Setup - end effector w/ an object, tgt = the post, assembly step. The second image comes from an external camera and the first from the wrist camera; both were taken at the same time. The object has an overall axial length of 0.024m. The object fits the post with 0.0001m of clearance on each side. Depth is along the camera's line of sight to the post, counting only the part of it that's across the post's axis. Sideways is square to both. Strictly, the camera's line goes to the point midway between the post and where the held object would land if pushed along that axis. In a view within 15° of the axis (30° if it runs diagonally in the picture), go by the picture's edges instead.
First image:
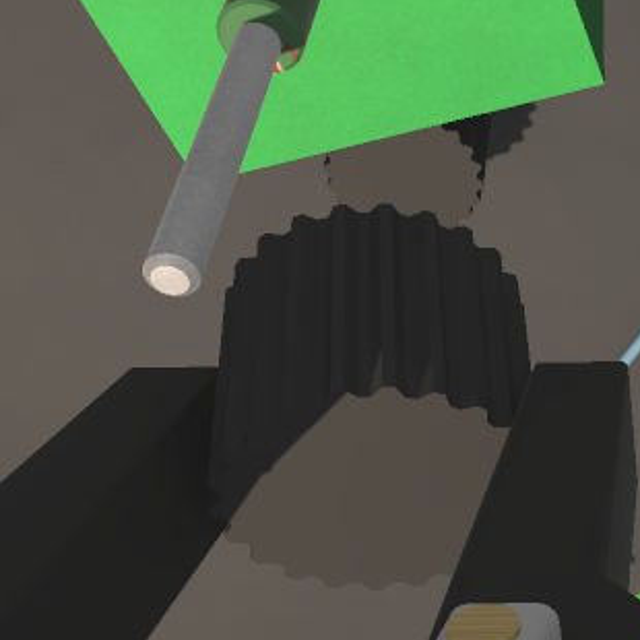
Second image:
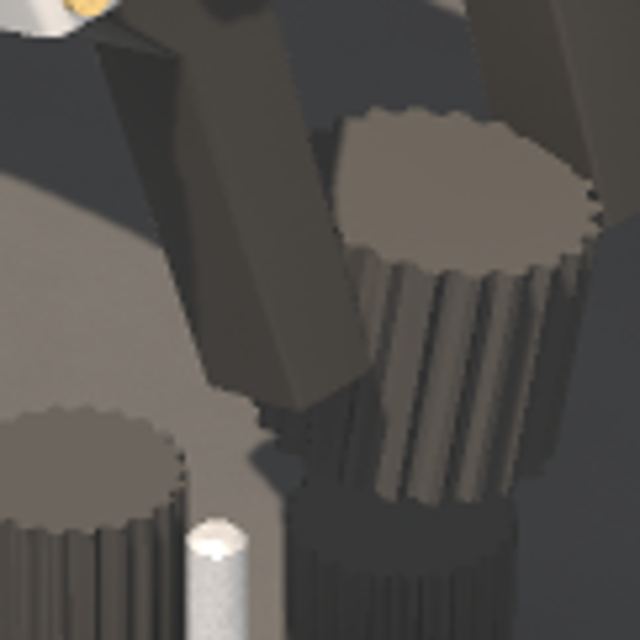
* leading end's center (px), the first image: (379, 314)
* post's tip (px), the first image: (169, 280)
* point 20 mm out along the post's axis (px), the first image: (119, 416)
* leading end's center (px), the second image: (404, 416)
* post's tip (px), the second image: (217, 531)
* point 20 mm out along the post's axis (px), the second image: (217, 342)
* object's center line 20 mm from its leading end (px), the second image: (439, 228)
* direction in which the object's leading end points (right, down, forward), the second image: [-0.14, 0.73, 0.67]
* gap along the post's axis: 4.8 mm
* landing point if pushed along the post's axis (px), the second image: (403, 460)
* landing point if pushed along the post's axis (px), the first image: (384, 285)

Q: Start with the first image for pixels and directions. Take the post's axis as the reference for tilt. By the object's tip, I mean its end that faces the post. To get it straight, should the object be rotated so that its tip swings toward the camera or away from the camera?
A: Away from the camera

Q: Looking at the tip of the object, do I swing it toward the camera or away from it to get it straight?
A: Away

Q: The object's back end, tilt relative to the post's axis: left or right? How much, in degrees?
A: right, 8°

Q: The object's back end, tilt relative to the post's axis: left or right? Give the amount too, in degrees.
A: right, 8°

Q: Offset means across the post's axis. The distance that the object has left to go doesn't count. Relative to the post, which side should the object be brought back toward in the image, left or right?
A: Left

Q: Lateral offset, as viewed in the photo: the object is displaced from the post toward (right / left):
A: Right

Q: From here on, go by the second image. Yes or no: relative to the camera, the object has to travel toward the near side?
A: Yes

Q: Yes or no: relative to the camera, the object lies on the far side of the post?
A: Yes
